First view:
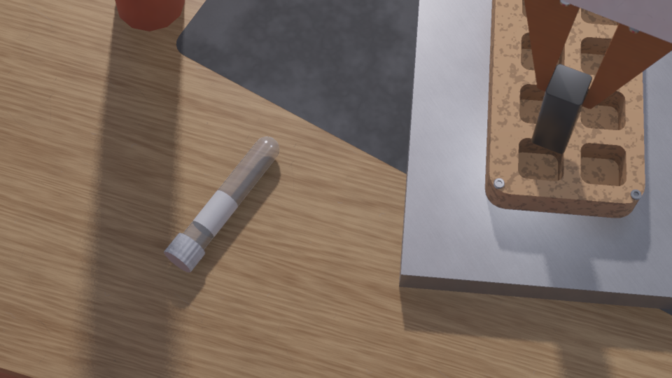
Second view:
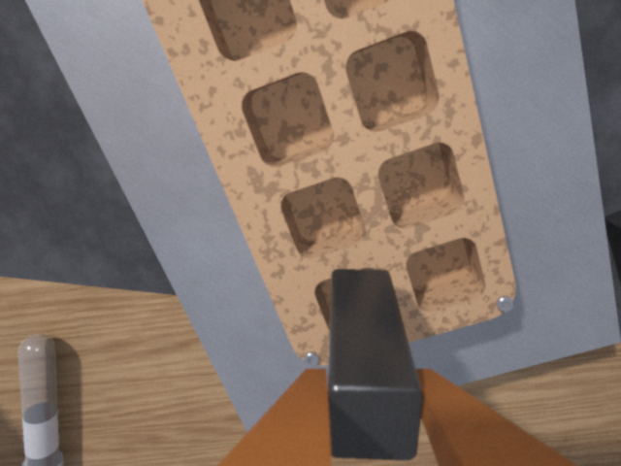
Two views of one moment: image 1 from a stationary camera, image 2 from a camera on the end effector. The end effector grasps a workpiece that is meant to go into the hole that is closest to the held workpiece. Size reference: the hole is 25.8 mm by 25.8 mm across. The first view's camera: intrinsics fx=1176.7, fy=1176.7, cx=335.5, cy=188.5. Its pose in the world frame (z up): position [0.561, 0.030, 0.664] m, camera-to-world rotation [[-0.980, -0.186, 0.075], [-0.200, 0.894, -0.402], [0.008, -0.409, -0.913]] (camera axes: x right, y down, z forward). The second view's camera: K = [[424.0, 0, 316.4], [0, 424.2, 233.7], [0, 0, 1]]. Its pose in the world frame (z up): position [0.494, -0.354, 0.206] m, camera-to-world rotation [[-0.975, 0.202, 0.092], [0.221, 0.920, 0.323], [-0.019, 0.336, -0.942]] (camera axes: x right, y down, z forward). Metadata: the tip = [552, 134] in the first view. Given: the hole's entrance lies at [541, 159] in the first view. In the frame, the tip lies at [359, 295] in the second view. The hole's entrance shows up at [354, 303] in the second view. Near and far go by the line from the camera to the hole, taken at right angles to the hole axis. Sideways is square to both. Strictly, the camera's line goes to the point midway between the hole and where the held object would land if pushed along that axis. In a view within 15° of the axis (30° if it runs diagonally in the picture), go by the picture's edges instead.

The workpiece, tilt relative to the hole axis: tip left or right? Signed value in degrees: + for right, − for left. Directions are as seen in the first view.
+1

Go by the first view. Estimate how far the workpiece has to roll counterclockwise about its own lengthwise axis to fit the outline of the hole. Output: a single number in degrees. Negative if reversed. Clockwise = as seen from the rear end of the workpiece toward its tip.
+19

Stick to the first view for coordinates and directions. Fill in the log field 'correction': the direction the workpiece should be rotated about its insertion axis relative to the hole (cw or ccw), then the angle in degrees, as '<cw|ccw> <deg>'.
ccw 19

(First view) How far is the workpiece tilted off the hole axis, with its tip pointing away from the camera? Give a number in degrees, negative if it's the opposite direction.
+1

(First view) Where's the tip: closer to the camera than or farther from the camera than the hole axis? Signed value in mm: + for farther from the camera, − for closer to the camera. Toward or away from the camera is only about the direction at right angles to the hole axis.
+10.4

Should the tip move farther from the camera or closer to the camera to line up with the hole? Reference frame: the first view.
closer
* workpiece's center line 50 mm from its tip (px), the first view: [566, 91]
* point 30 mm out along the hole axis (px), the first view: [550, 135]
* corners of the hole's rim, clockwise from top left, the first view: [518, 137], [564, 140], [563, 181], [517, 178]
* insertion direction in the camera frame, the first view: [-0.01, 0.41, 0.91]
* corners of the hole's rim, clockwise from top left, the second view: [310, 284], [377, 263], [396, 322], [332, 340]
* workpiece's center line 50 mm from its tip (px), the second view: [370, 400]
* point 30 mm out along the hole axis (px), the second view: [360, 351]
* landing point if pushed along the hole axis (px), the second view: [357, 278]
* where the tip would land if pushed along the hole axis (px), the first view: [548, 144]
